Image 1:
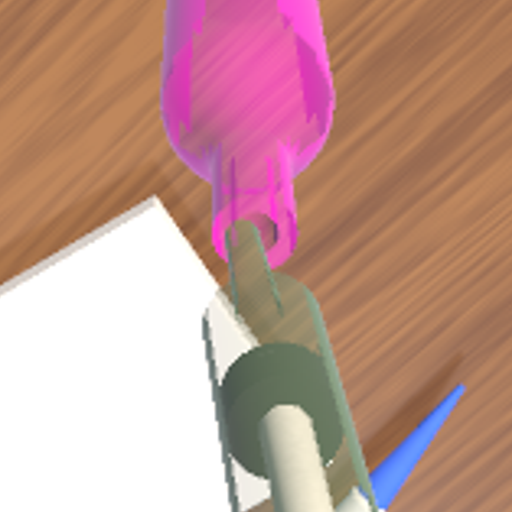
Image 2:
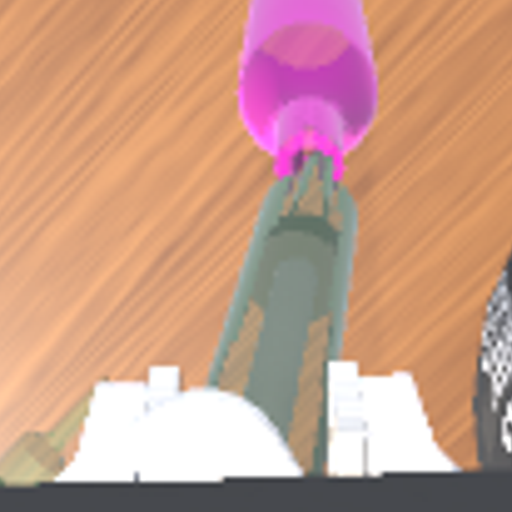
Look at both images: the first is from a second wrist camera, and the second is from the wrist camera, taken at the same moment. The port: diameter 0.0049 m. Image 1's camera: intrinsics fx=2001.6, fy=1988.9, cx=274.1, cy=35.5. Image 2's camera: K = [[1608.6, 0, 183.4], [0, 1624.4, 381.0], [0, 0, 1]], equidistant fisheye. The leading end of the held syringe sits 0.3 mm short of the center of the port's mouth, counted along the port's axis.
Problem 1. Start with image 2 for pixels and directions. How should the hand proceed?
Swing the held syringe's tail end 4 degrees to the right, pivoting on its tip. Move the held syringe 1.4 mm to the left. Then guide it straight in.
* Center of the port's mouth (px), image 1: (254, 233)
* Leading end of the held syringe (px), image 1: (241, 235)
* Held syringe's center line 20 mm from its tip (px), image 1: (260, 320)
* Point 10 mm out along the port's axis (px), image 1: (257, 274)
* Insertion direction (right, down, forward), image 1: [-0.03, -0.31, 0.95]
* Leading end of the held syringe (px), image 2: (320, 166)
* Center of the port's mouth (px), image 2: (309, 166)
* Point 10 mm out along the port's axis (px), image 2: (309, 189)
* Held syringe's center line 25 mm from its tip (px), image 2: (306, 229)
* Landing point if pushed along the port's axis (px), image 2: (320, 165)
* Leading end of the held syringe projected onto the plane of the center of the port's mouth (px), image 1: (241, 234)

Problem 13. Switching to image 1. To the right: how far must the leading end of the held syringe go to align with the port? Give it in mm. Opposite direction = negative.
+1.4

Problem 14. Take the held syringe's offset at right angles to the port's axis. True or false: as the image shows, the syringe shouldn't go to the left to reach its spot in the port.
True
